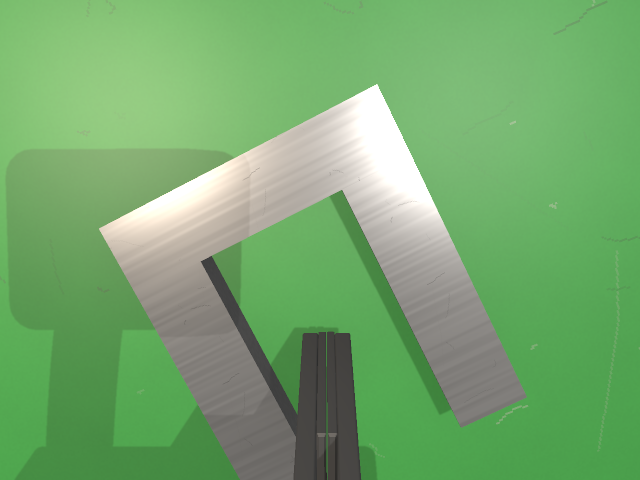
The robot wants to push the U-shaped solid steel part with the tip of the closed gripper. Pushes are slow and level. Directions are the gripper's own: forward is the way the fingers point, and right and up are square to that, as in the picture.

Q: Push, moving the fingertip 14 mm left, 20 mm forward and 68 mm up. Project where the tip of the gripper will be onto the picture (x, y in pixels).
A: [263, 66]

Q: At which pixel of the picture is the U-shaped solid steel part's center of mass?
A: [306, 287]

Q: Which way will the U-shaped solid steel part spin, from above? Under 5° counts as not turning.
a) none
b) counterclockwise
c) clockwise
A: a
